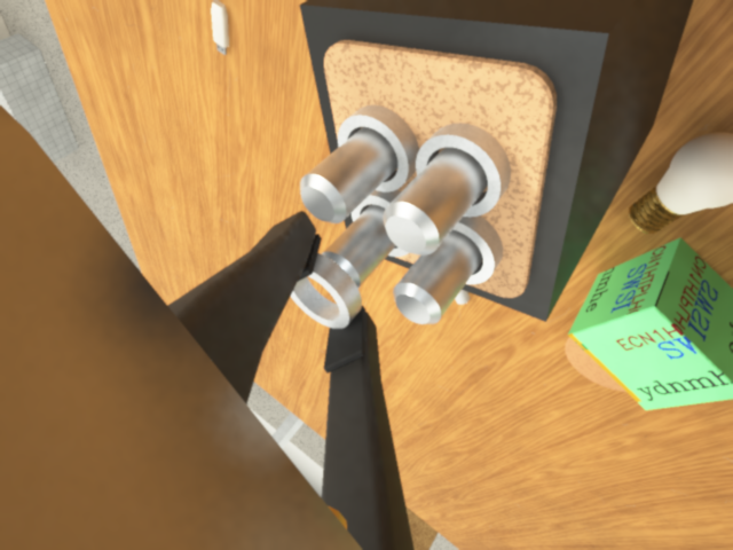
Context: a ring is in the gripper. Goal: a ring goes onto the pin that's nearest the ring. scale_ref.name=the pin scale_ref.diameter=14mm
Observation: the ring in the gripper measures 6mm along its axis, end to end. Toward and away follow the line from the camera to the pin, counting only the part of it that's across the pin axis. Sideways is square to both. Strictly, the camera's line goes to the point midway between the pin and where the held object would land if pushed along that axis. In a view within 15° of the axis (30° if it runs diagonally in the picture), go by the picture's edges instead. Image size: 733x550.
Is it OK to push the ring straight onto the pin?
Yes. It's lined up and straight, so push it straight on.
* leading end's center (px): x=328, y=283
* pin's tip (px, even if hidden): x=335, y=276
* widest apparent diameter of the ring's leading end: 83 px
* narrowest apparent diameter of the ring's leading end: 39 px
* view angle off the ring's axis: 62 degrees
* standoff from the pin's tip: 3.1 mm
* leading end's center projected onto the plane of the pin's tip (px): x=335, y=275
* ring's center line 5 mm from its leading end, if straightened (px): x=317, y=295
